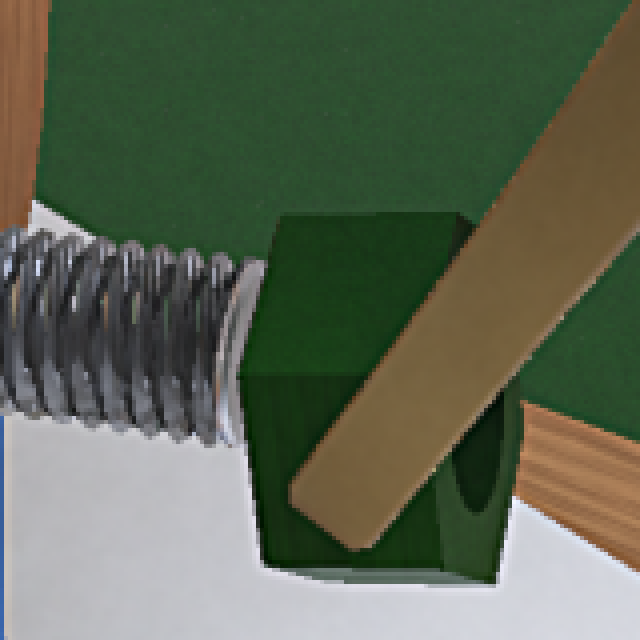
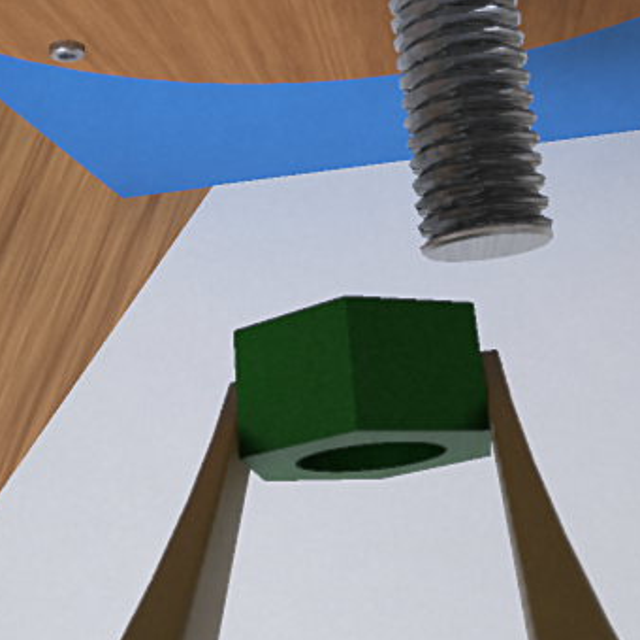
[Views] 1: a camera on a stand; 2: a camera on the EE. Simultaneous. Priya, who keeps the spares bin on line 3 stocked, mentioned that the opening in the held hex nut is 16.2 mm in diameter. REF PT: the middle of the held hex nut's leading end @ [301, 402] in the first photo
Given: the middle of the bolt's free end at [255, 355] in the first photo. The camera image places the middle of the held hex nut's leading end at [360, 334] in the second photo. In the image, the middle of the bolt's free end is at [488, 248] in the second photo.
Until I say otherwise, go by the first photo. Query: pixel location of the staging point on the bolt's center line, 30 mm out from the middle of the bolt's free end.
[620, 408]
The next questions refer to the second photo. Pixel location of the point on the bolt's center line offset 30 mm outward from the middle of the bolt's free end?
[526, 517]
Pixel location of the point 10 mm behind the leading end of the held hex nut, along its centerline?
[368, 423]
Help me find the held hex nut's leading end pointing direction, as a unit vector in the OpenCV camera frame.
[-0.09, -0.91, 0.41]
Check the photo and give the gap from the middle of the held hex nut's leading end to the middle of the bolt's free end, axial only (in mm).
8
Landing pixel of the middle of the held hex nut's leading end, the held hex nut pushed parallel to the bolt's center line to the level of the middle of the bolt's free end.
[351, 259]
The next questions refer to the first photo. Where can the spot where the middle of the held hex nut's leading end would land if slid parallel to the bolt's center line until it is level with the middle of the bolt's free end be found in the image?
[194, 386]
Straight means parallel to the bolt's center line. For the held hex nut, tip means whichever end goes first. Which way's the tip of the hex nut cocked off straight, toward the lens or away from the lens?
Away
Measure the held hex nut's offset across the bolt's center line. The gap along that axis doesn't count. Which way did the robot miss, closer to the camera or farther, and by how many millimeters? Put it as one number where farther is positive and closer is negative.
-16 mm
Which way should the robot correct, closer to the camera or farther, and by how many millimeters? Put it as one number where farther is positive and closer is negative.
+16 mm
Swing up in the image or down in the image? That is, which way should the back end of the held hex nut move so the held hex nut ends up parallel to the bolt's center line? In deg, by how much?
7.8° down
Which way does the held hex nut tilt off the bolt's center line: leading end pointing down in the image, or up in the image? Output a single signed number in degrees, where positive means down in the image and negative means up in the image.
+7.8
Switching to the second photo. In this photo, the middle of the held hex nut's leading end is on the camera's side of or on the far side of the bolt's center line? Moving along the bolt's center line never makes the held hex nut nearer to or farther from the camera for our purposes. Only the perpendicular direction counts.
Camera's side
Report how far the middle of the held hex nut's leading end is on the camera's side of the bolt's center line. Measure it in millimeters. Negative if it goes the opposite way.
+3
